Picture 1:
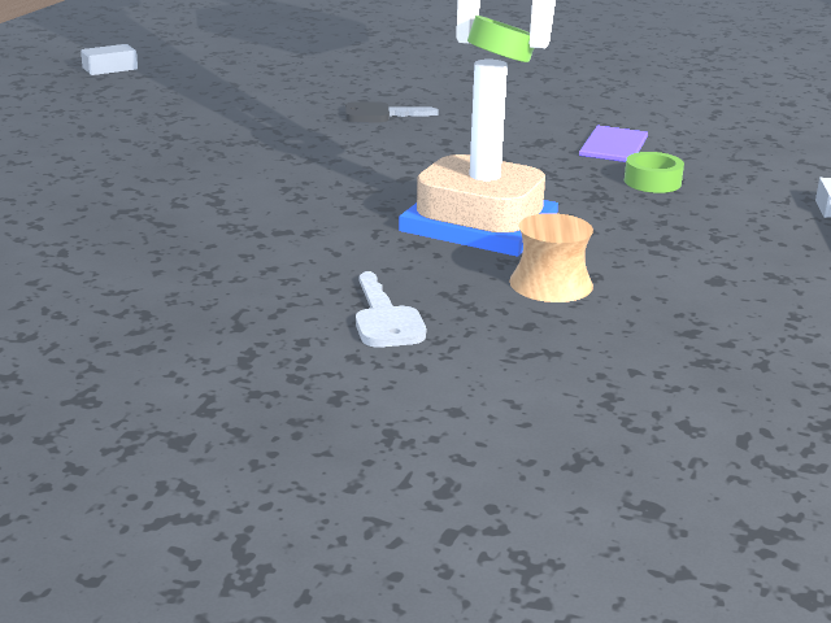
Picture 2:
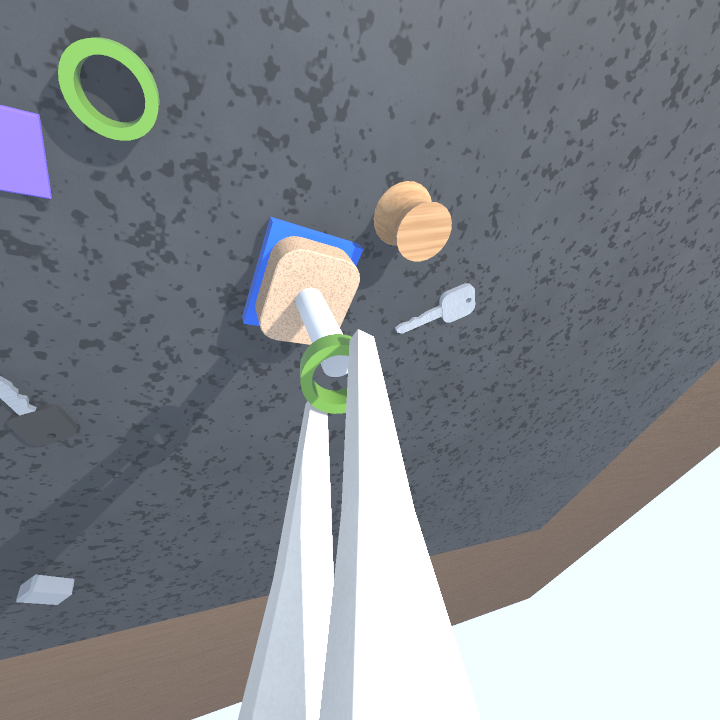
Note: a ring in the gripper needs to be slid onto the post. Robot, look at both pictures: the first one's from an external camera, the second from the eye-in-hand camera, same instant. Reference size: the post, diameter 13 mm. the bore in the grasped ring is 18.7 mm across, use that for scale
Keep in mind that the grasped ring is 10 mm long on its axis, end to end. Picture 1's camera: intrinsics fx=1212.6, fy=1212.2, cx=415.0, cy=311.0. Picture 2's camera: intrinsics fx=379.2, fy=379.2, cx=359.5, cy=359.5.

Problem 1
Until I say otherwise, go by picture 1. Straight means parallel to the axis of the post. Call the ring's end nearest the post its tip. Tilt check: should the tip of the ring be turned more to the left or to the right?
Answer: right
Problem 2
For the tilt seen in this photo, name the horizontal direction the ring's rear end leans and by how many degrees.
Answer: Right, 16°
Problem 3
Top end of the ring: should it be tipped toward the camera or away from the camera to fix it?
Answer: toward
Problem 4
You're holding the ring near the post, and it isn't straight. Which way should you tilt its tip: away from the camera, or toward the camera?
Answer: away
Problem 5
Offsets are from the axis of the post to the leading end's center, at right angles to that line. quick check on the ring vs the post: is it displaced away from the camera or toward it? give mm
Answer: away from the camera, 2.6 mm
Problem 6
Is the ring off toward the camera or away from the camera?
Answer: away from the camera
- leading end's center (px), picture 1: [498, 51]
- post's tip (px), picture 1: [490, 63]
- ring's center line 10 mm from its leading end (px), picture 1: [506, 26]
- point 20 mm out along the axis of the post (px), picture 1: [493, 13]
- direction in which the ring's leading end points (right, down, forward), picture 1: [-0.31, 0.90, 0.30]
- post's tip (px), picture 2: [339, 364]
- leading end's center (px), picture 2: [336, 367]
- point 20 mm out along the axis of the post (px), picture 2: [357, 401]
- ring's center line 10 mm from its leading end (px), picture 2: [339, 380]
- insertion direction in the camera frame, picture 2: [-0.34, -0.62, 0.71]
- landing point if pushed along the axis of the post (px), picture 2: [332, 360]
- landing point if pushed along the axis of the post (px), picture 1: [497, 62]
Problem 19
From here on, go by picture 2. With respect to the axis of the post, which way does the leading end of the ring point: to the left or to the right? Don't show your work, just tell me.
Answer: right
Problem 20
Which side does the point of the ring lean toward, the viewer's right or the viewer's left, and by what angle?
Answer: The viewer's right, 4°
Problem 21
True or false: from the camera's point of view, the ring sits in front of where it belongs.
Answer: True
